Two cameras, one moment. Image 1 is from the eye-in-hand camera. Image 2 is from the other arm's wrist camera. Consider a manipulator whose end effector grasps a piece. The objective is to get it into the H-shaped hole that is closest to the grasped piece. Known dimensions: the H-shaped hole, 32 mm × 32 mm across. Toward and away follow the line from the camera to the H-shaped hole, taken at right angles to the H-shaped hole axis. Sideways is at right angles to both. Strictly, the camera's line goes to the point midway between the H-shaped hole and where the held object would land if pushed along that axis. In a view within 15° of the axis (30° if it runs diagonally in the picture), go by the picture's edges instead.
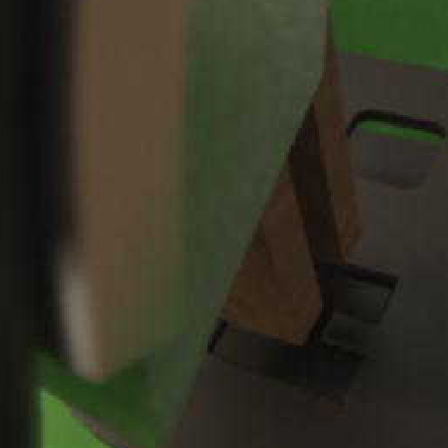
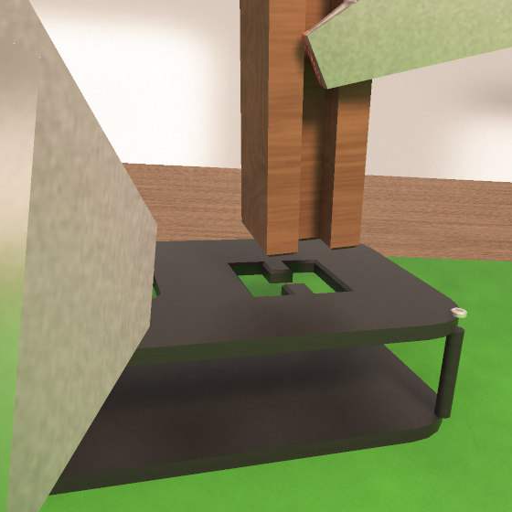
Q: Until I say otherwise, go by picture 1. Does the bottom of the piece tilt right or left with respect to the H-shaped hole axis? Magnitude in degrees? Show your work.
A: Bottom at (267, 271)
10 mm back along its center line: (256, 237)
If it were straight, that would be at (259, 241)
The difference has a component of 1.2 px left
At about 5.17 px/mm, that's 1.2 / 5.17 = 0.2 mm
Its rear end leans asin(0.2 / 10) = 1° that way, so its bottom points right
Answer: Right, 1°
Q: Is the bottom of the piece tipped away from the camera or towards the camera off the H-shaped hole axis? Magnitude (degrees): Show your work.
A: If it were straight, the piece would be seen about 37° from end-on
It's seen about 43° from end-on
Its rear end leans 43 - 37 = 6° away from the camera, so its bottom points towards the camera
Answer: Towards, 6°
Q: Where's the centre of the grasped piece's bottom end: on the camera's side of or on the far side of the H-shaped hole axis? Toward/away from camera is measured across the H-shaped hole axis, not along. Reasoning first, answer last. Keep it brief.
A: Picture 1: bottom at (267, 271), H-shaped hole at (300, 314)
Picture 2: bottom at (297, 236), H-shaped hole at (287, 276)
Let g be the gap along the axis, d the offset away from picture 1's camera, and s the offset to the right in picture 1
s ≈ -4.2 mm
In picture 1 it looks 10.0 mm out along the axis: 0.53 g + 0.85 d + 0.02 s = 10.0
In picture 2 it looks 13.2 mm out along the axis: 0.95 g - 0.28 d + 0.17 s = 13.2
Solving: g = 15.3 mm, d = 2.3 mm
Answer: Far side
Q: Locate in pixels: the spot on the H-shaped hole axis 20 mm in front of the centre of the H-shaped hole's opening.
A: (287, 262)
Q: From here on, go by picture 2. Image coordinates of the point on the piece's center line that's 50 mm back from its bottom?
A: (302, 76)
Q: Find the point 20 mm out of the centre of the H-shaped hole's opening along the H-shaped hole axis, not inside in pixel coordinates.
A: (291, 219)
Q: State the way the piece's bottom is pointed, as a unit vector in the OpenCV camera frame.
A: [-0.01, 0.91, 0.41]
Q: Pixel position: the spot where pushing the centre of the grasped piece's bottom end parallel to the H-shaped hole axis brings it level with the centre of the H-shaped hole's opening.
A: (294, 280)
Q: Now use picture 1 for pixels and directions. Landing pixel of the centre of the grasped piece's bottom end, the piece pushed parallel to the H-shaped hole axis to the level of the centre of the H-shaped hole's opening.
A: (280, 310)
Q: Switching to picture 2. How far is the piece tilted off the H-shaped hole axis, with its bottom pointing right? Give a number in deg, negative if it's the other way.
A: 2
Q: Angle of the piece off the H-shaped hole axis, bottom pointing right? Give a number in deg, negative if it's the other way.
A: 2
